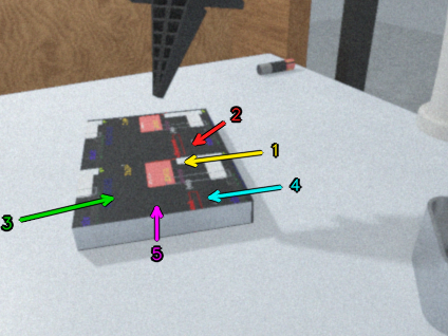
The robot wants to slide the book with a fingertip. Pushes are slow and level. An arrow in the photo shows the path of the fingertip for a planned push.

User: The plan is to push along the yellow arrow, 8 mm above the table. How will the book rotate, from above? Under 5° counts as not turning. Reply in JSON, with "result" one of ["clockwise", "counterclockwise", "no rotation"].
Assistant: {"result": "no rotation"}
